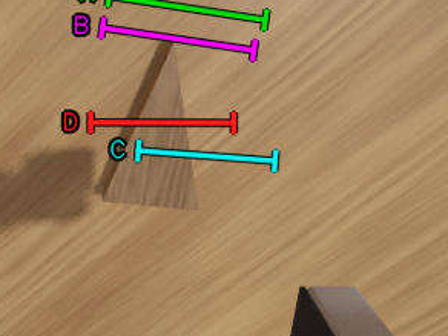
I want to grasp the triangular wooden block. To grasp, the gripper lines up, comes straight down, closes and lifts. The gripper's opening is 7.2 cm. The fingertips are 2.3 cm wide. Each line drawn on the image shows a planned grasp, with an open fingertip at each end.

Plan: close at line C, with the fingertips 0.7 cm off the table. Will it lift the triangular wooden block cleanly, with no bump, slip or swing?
No.
